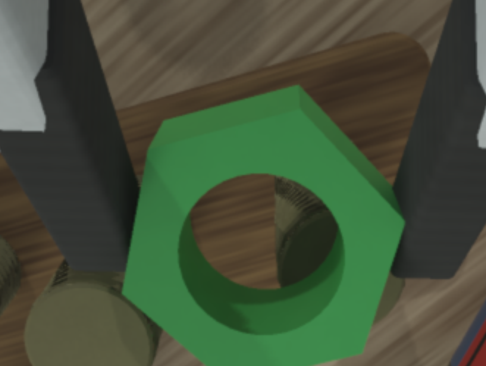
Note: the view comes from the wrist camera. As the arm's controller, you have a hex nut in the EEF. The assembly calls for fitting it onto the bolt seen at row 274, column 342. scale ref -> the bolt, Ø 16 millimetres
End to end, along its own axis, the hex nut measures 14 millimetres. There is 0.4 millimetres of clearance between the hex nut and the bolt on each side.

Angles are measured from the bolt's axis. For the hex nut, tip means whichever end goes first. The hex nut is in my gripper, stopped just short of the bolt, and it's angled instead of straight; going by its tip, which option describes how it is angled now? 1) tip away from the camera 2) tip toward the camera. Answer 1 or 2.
2
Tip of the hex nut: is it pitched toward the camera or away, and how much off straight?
Toward, 2°
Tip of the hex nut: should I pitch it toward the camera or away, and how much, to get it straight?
Away, 2°
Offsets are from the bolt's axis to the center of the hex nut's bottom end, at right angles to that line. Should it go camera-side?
No.
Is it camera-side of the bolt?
Yes.
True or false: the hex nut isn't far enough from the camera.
True
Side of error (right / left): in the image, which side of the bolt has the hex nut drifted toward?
Left
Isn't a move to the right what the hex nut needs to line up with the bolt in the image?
Yes
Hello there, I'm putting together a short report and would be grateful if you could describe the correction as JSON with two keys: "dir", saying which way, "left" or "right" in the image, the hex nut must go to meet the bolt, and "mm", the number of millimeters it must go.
{"dir": "right", "mm": 8}
